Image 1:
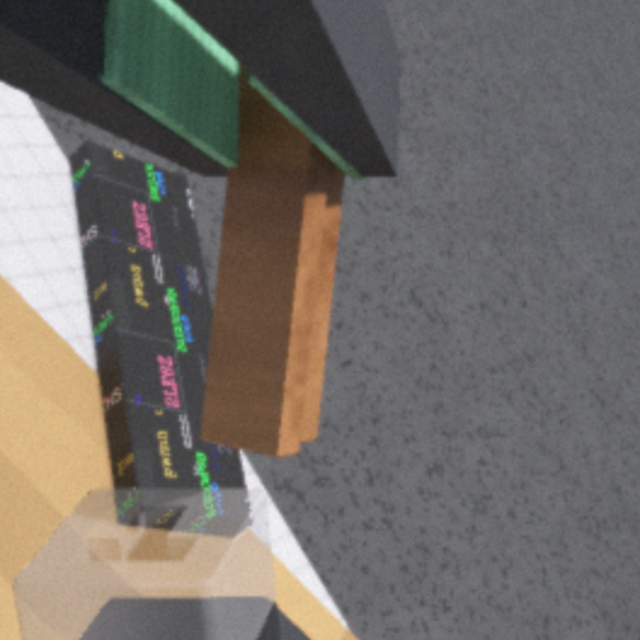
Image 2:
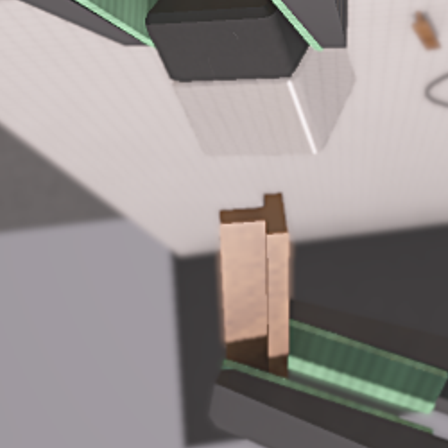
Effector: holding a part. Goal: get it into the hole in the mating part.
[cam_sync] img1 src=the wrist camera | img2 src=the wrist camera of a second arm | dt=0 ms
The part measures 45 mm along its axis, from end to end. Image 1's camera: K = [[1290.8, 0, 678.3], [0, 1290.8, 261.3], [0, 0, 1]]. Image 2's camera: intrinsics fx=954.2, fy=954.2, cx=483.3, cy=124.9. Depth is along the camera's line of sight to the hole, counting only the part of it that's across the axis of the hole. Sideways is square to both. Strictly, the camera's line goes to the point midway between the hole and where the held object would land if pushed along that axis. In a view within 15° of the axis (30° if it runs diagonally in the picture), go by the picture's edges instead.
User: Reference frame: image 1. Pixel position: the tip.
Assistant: (271, 443)
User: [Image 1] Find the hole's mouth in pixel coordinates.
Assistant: (146, 532)
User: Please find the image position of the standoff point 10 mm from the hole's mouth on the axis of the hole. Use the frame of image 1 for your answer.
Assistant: (133, 441)
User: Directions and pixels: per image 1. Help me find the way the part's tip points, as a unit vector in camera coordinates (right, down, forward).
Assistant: [-0.12, 0.99, 0.04]
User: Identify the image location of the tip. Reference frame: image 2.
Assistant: (252, 213)
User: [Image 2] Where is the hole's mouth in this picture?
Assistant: (283, 116)
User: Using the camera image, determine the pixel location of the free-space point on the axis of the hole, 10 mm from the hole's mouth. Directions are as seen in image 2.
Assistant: (302, 166)
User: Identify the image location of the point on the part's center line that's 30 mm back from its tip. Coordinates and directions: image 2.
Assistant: (256, 355)
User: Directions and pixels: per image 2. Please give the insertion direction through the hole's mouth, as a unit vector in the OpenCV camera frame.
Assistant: [-0.17, -0.78, -0.60]
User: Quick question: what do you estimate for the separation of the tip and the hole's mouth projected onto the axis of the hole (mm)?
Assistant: 8.2 mm
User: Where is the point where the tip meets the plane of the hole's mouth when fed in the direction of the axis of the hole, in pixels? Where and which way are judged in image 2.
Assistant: (234, 171)
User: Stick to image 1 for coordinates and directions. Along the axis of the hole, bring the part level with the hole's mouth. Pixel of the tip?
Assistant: (279, 516)
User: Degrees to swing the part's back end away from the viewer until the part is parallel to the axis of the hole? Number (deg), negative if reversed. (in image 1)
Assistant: -12
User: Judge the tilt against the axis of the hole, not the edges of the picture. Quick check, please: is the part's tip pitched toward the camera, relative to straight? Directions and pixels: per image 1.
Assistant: Yes
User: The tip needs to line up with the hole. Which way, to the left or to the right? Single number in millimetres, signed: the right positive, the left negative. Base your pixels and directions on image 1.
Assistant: -12.6
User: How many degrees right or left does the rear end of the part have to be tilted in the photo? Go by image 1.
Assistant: 12° left.
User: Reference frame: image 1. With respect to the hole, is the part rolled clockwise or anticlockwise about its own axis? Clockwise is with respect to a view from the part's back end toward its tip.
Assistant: Clockwise
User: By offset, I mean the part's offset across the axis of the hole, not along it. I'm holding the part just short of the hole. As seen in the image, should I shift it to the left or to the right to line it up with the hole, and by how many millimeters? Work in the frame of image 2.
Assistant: To the right, 9.3 mm
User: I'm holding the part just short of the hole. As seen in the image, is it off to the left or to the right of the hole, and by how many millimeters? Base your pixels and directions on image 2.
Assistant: To the left, 9.3 mm
